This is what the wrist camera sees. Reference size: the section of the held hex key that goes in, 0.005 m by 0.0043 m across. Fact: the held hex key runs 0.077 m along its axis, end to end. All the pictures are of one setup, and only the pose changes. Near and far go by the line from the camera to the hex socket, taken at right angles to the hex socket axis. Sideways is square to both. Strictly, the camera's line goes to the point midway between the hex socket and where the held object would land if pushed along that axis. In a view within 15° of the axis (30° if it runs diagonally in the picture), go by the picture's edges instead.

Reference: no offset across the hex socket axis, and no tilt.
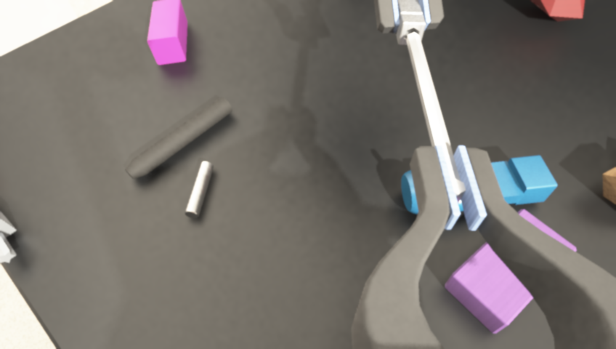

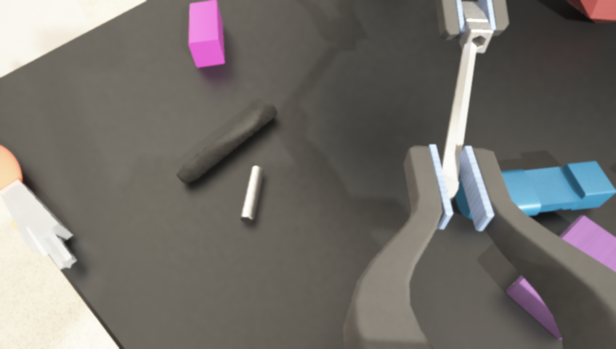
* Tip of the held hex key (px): (469, 48)

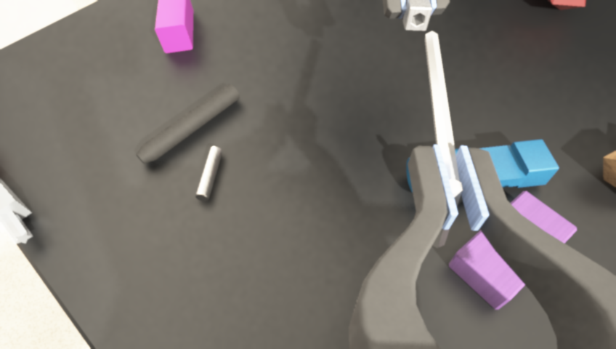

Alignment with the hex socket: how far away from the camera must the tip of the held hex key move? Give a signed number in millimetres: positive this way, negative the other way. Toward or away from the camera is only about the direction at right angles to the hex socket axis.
-2.6
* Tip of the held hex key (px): (431, 36)

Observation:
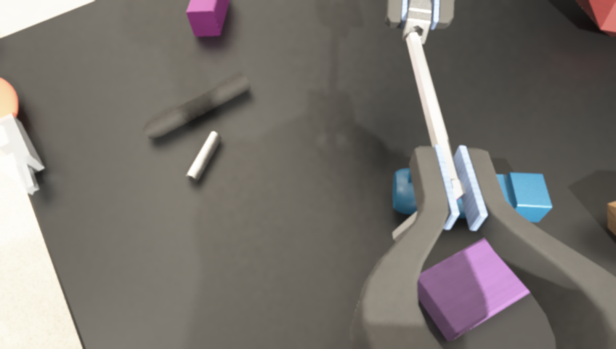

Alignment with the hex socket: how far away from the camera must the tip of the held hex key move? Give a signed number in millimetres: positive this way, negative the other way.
-1.2
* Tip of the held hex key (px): (412, 37)
